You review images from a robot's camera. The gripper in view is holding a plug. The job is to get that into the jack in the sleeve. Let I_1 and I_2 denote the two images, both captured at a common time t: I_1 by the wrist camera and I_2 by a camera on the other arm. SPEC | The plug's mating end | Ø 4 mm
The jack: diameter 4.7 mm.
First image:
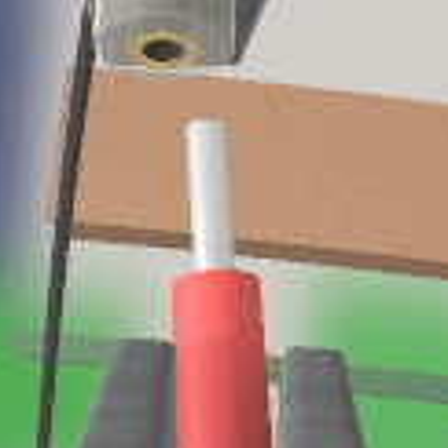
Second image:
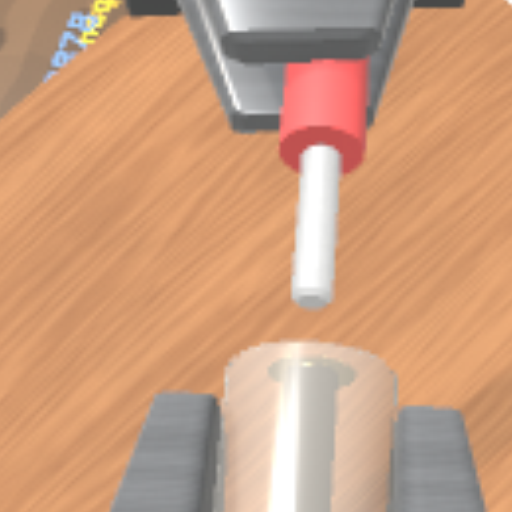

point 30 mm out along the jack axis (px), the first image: [153, 311]
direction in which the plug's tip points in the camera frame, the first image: [-0.06, -0.98, 0.19]
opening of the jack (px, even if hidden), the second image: [311, 373]
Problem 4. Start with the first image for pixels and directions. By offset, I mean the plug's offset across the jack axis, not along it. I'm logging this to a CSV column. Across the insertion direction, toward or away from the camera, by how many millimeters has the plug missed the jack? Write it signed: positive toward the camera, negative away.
0.8
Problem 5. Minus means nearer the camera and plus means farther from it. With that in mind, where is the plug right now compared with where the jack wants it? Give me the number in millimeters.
-0.8 mm
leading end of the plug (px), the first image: [204, 123]
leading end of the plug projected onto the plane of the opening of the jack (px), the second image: [305, 392]
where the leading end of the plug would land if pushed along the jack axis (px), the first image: [206, 47]
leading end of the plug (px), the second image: [311, 302]
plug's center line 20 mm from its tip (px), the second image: [322, 137]
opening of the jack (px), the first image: [163, 50]
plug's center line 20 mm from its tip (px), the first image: [216, 303]
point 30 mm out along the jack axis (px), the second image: [329, 97]
